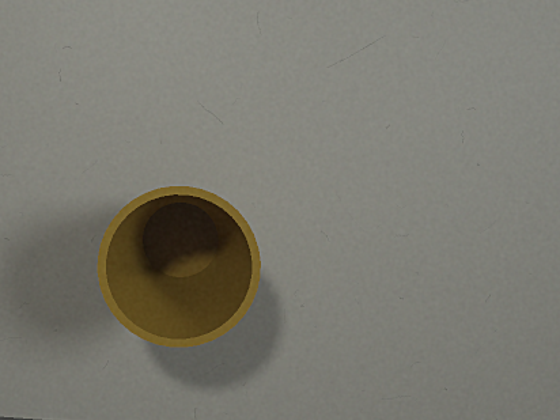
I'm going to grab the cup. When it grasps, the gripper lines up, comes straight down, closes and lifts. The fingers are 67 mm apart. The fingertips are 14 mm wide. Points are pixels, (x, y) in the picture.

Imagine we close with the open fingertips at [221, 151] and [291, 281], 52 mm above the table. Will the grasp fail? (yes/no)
yes
